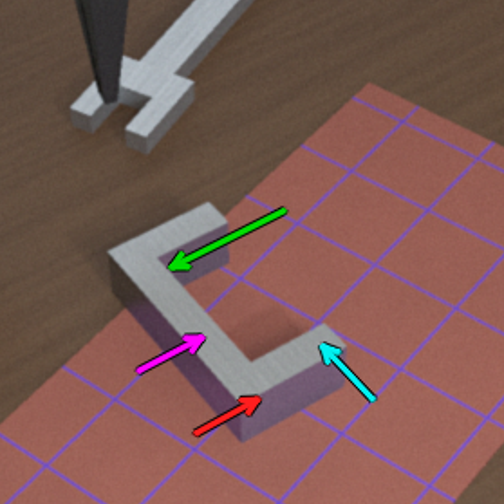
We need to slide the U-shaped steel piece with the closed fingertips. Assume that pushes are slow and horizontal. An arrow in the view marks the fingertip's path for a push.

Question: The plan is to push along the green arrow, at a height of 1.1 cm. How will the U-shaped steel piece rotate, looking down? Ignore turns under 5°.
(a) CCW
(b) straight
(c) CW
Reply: a
